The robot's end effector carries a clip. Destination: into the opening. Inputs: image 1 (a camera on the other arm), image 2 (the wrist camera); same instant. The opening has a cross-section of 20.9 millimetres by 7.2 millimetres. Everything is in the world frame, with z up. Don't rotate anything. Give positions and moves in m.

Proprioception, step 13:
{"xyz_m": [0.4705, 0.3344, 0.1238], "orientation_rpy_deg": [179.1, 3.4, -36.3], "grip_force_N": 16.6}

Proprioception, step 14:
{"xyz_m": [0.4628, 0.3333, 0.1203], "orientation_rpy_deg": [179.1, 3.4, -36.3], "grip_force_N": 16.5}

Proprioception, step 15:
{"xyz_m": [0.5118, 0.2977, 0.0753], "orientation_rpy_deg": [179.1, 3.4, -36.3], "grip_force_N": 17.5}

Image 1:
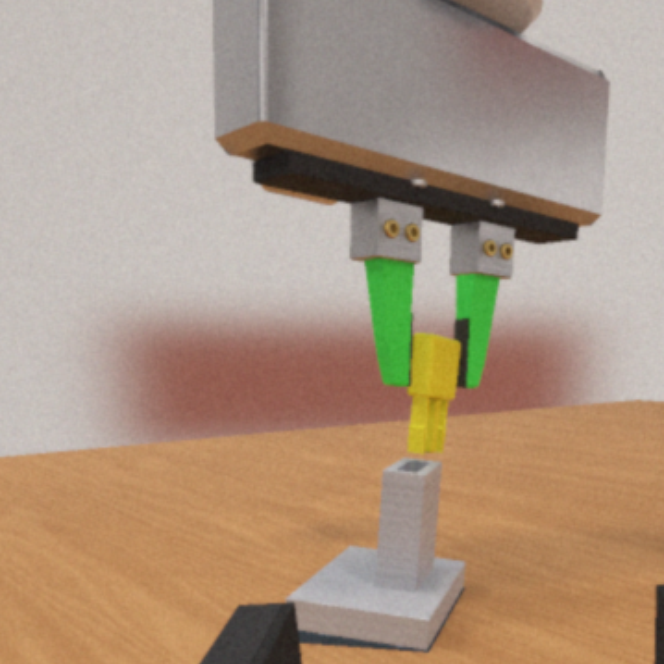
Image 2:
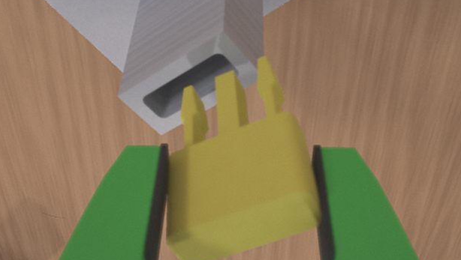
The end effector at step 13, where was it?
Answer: [0.4705, 0.3344, 0.1238]
